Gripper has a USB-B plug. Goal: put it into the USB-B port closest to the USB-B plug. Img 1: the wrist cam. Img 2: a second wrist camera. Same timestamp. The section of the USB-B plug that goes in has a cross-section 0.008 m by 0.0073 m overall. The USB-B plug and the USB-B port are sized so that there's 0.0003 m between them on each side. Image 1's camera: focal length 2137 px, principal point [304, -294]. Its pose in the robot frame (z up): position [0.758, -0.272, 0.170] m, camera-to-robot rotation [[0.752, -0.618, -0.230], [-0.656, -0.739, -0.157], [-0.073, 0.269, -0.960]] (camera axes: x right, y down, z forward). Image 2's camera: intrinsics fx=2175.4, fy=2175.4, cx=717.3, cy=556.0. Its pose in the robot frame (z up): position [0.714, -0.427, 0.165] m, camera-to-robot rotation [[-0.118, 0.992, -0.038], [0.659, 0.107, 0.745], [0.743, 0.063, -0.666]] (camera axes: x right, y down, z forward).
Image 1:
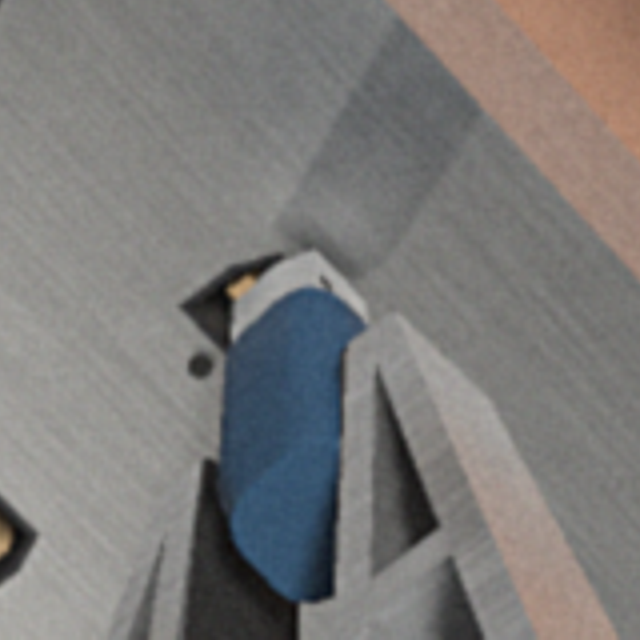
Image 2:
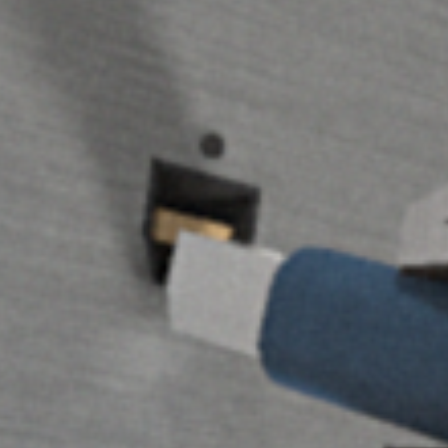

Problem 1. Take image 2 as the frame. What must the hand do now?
Tilt the USB-B plug's tail end 13 deg up in the image and 3 deg towards the camera, pivoting on its tip. Turn it 2 deg clockwise, as seen from its tail end. Shift the USB-B plug 4.0 mm up in the image and 1.3 mm away from the camera. Then push it straight in.
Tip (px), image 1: [305, 307]
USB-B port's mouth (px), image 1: [264, 317]
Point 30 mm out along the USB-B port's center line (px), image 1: [222, 571]
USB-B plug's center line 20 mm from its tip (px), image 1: [309, 409]
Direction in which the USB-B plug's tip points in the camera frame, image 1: [-0.01, -0.06, 1.00]
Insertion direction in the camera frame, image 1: [0.07, -0.27, 0.96]
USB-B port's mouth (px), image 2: [200, 233]
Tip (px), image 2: [209, 285]
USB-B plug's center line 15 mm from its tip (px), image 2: [341, 327]
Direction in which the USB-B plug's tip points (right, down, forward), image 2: [-0.77, -0.27, 0.58]
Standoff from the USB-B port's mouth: 2.5 mm
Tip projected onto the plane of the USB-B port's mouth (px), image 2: [190, 286]
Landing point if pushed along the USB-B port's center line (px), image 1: [307, 289]
